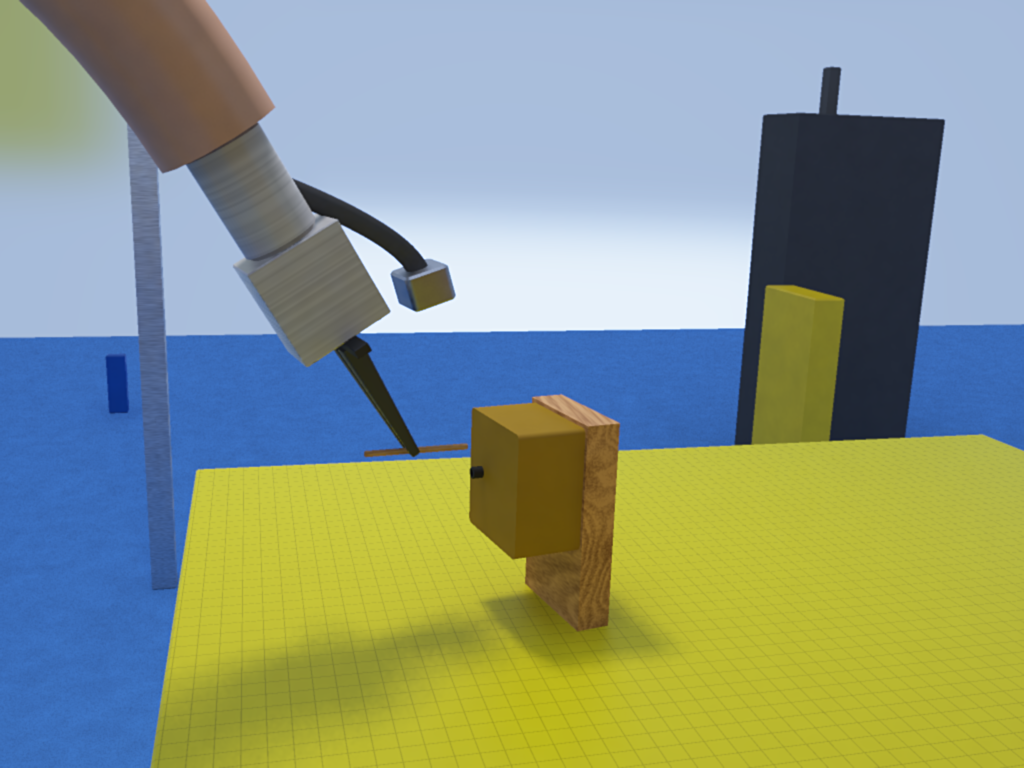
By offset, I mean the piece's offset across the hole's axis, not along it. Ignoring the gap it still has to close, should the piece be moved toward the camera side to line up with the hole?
No
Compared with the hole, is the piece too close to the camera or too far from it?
Too close
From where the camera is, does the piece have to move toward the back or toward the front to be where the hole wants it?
back
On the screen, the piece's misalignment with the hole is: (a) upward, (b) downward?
(a) upward
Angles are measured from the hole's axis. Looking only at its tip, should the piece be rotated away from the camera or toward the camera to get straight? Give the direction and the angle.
Away from the camera, 5°
